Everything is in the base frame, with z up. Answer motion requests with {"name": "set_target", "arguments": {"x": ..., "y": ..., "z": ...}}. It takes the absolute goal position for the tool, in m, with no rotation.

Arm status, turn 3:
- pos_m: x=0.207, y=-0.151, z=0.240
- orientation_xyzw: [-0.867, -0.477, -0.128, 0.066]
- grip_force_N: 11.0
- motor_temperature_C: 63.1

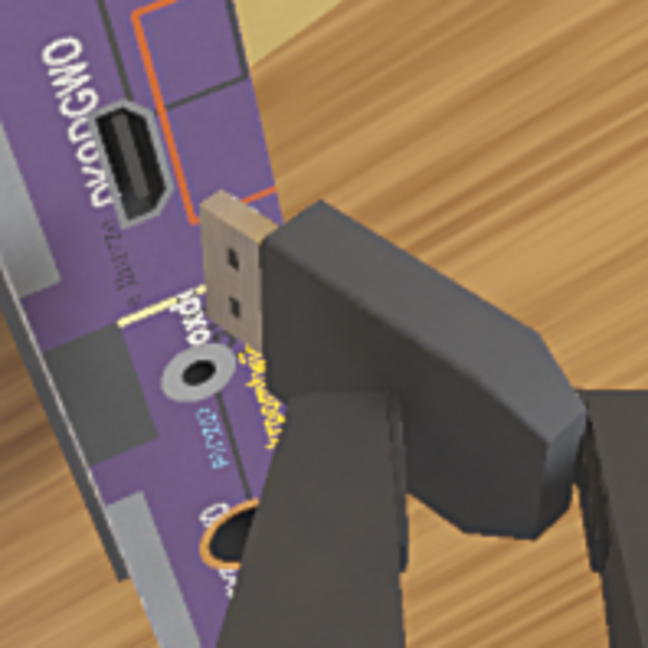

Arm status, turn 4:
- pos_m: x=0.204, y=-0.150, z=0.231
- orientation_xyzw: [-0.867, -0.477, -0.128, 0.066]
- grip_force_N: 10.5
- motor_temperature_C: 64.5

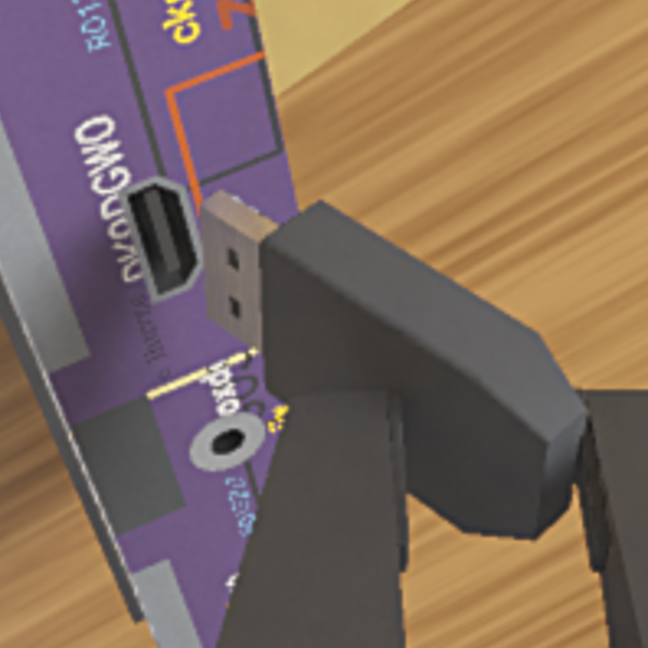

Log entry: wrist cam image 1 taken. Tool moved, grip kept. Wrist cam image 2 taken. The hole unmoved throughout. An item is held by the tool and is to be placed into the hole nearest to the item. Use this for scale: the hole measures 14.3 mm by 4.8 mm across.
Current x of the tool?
0.204 m
